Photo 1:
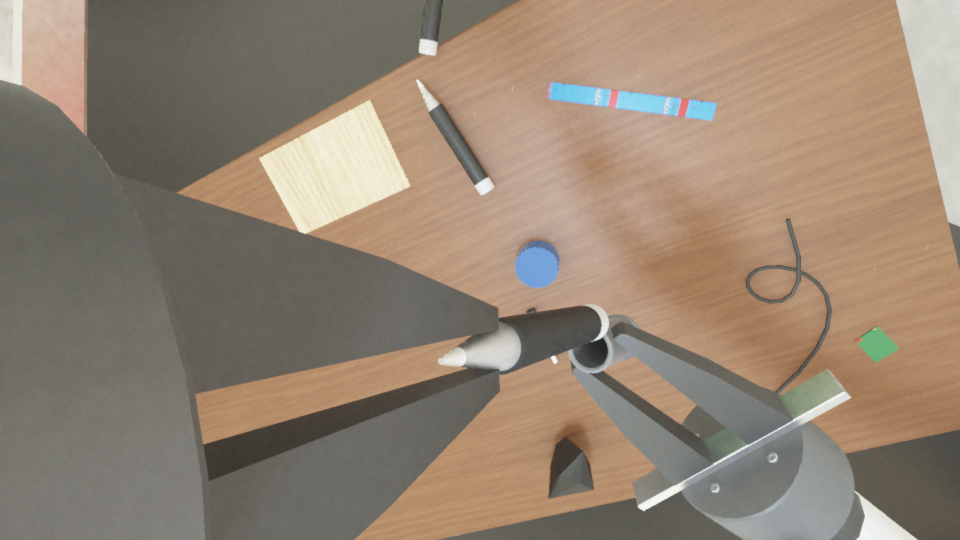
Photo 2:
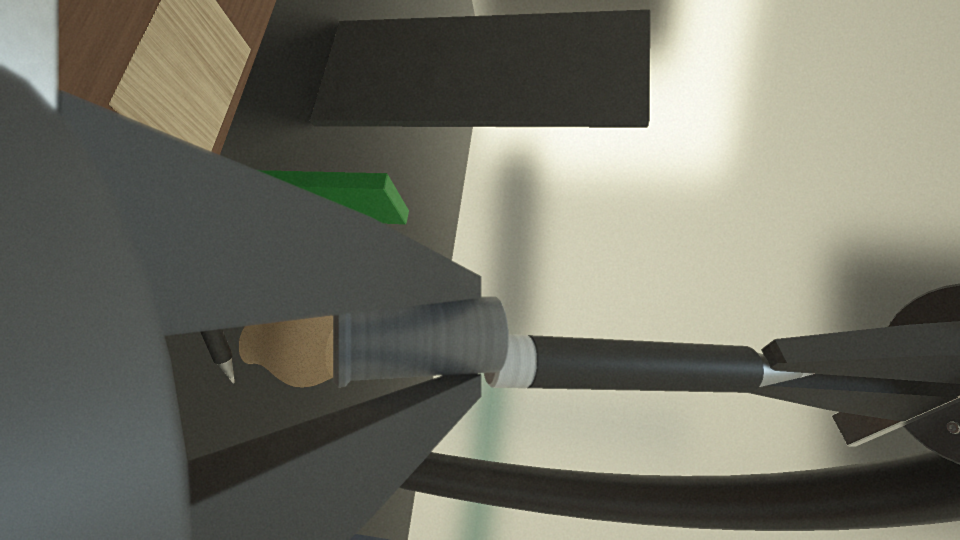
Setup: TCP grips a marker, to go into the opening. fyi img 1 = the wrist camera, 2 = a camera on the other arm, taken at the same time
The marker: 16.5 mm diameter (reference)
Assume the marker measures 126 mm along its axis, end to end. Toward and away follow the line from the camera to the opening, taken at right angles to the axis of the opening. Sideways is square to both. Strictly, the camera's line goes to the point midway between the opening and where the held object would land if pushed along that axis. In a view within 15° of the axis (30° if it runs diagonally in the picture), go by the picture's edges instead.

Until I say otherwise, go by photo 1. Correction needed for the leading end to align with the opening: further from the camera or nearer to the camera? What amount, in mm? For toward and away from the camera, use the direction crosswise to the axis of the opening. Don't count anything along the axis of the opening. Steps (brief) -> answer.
Photo 1: leading end at (591, 322), opening at (589, 349)
Photo 2: leading end at (489, 360), opening at (496, 333)
Let g be the gap along the axis, d the offset away from photo 1's camera, and s the offset downward in photo 1
s ≈ -11.3 mm
In photo 1 it looks -6.1 mm out along the axis: 0.39 g + 0.92 d + 0.06 s = -6.1
In photo 2 it looks -2.5 mm out along the axis: 0.95 g - 0.05 d + 0.31 s = -2.5
Solving: g = 0.7 mm, d = -6.2 mm
=> further, 6.2 mm

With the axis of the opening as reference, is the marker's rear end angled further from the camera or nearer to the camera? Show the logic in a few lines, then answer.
Leading end at (591, 322)
50 mm back along its center line: (552, 332)
If it were straight, that would be at (543, 336)
The difference has a component of 10.0 px nearer to the camera
At about 2.43 px/mm, that's 10.0 / 2.43 = 4.1 mm
Its rear end leans asin(4.1 / 50) = 5° that way, so its leading end points further from the camera
=> nearer

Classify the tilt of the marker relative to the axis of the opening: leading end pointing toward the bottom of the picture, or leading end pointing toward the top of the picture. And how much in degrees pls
0°
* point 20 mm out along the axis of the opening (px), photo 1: (572, 356)
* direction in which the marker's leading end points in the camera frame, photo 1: [0.48, 0.02, 0.88]
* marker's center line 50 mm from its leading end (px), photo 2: (633, 365)
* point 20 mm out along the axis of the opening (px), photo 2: (559, 331)
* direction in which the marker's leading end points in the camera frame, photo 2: [-0.96, -0.08, -0.26]
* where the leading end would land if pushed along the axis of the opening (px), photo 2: (487, 360)
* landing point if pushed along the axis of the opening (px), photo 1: (591, 322)
